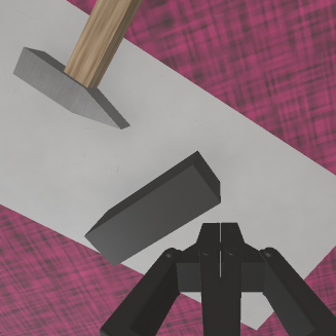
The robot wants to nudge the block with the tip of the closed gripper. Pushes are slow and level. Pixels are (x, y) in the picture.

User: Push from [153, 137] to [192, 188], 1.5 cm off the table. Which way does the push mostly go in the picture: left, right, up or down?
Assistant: down

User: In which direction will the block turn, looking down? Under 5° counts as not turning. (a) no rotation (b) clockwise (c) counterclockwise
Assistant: b
